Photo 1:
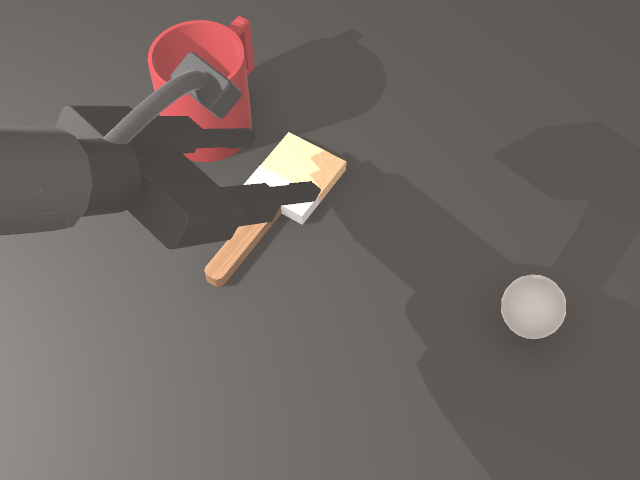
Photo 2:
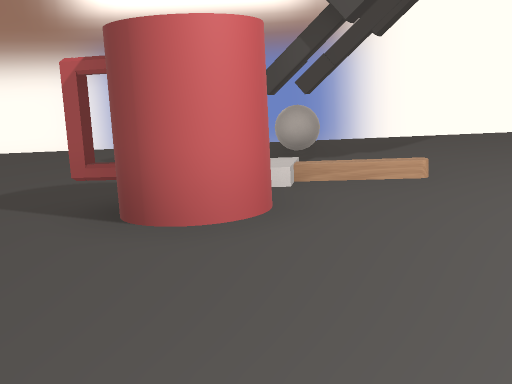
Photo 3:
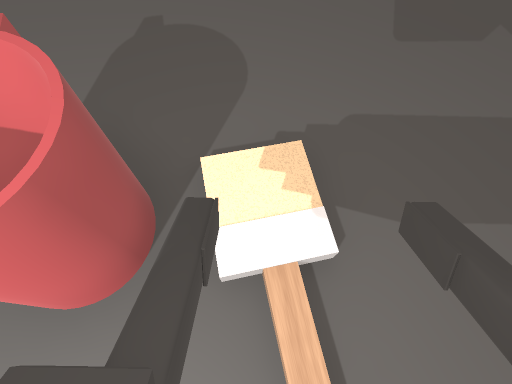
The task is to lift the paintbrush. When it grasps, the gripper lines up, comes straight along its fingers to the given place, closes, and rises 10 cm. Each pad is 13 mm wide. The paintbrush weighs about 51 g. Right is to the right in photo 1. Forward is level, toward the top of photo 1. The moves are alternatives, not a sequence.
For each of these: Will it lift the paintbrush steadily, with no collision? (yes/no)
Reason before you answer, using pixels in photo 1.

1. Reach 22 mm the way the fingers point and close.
Open fingertips: (269, 140) and (323, 185)
Their height above the table: 50 mm
Way in: clear.
Between the pads: nothing. They close 44 mm to the side of it.
Answer: no

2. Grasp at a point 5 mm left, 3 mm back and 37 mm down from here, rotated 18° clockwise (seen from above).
Open fingertips: (261, 165) and (292, 222)
Their height above the table: 27 mm
Way in: clear.
Between the pads: nothing. They close 12 mm to the side of it.
Answer: no

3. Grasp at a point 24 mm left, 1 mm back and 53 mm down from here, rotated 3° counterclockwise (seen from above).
Open fingertips: (229, 180) and (282, 223)
Their height above the table: 12 mm
Way in: clear.
The fingers overlap it by 8 mm from their tips.
Width at the pads: 18 mm
Once gripped, the pads press on it head-on.
Weight: about 51 g
Center of mass: (278, 197)
The pads can hold that.
Answer: yes

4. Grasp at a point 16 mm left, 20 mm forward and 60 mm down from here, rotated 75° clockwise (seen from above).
Open fingertips: (246, 213) and (286, 161)
Their height above the table: 4 mm
Way in: a finger hits the mug at (172, 30).
Answer: no
